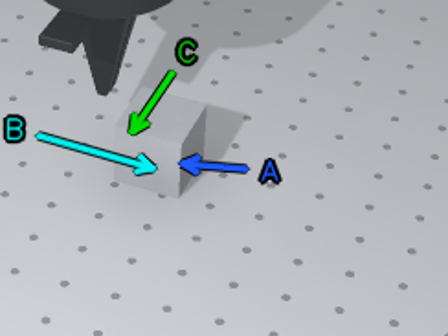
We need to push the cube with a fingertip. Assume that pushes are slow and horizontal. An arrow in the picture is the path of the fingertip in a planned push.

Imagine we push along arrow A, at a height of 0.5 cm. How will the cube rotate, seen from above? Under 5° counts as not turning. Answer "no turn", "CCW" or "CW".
no turn
